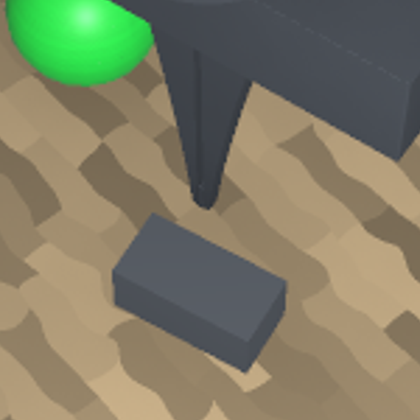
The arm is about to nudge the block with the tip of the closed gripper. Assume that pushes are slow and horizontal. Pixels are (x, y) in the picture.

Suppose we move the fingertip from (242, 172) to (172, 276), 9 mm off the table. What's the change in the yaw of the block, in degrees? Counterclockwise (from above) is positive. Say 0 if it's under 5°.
22
